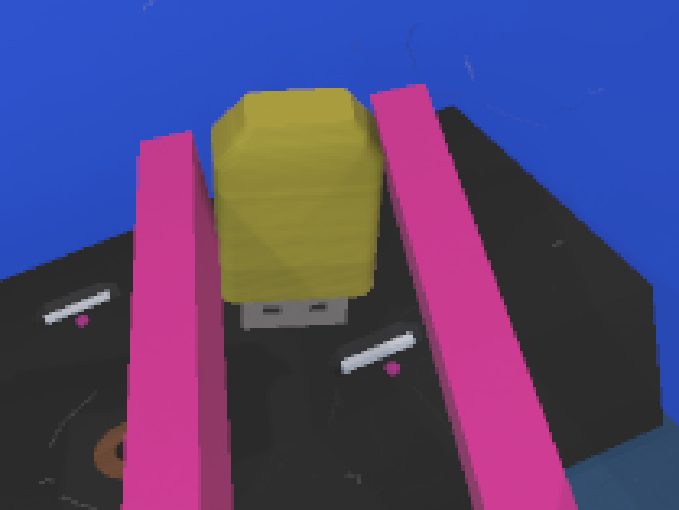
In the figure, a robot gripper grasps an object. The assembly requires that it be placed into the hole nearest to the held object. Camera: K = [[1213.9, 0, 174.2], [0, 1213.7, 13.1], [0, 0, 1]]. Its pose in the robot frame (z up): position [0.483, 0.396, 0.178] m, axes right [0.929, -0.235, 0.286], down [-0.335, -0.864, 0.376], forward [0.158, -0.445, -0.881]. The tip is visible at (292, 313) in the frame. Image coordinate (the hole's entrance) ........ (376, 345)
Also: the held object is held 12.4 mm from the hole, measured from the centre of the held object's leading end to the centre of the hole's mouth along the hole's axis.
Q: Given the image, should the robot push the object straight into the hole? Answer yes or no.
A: No. Tilt the object's back end 10 degrees left and 15 degrees away from the camera, pivoting on its tip. Turn it 17 degrees counterclockwise, as seen from its back end. Shift the object 10.4 mm right and 3.7 mm away from the camera. Then guide it straight in.
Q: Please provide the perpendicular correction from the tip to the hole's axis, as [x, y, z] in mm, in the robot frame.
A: [11.0, 0.0, -1.0]
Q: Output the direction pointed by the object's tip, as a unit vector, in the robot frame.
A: [-0.10, -0.95, -0.28]
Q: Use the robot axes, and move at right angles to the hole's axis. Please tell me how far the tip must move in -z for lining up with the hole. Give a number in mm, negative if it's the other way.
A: 1.0
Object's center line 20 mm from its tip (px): (295, 220)
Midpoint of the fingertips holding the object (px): (291, 157)
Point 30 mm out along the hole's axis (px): (339, 178)
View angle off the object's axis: 35 degrees
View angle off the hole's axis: 47 degrees
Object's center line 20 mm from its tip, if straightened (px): (263, 197)
